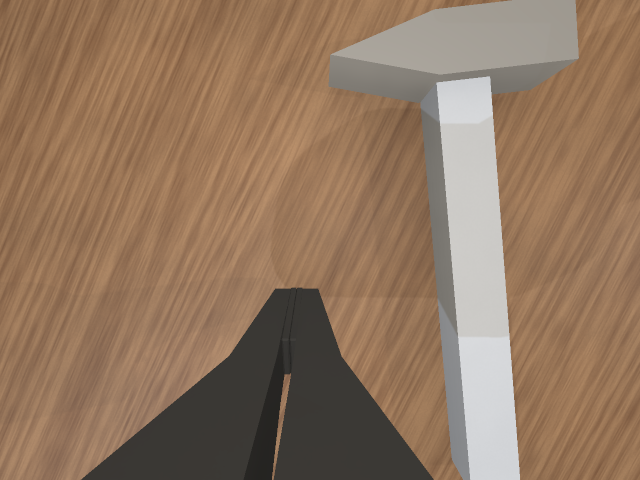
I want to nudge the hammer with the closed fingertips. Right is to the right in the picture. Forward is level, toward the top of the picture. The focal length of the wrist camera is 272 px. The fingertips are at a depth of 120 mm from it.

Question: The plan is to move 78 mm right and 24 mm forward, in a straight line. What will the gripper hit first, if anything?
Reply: The hammer
